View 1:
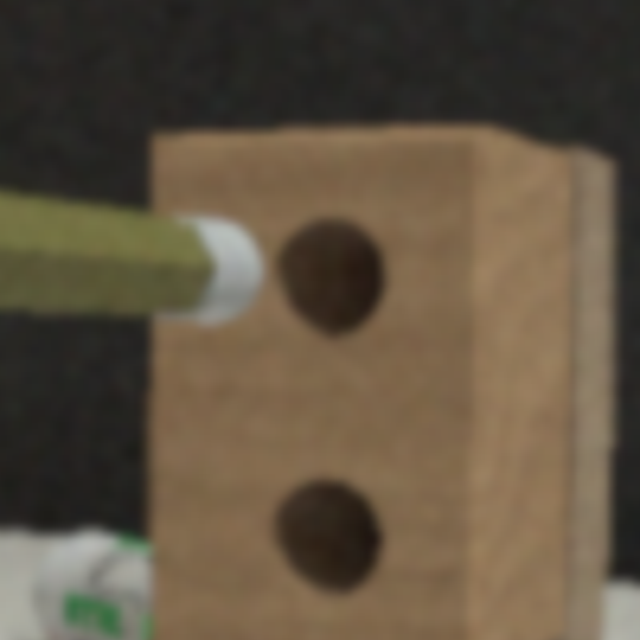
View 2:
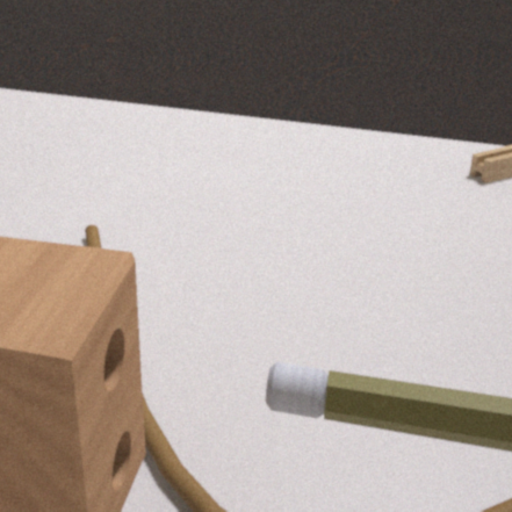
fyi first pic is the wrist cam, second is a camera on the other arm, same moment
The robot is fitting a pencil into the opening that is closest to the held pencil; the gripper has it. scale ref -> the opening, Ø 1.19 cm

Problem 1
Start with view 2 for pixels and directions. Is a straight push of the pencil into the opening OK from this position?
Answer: Yes. It's lined up and straight, so guide it straight in.
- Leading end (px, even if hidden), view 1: [219, 272]
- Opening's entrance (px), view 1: [329, 277]
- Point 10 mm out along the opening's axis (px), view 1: [292, 274]
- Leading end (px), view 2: [268, 385]
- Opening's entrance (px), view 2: [114, 359]
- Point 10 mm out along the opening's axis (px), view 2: [166, 368]
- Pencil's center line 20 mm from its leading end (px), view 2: [390, 405]
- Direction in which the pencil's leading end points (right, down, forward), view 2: [-0.93, -0.10, 0.34]
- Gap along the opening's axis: 28.5 mm
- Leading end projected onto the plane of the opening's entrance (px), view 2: [115, 358]
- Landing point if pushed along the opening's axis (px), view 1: [335, 281]
